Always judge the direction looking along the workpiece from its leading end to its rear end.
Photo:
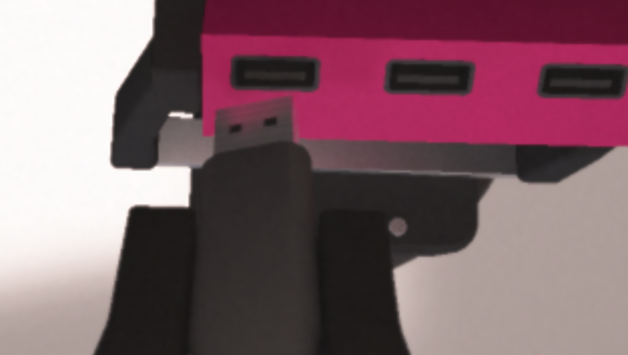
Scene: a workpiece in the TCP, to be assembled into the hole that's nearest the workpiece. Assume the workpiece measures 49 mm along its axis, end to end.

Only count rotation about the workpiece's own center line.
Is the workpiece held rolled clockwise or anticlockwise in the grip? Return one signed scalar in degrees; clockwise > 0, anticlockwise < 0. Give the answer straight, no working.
15
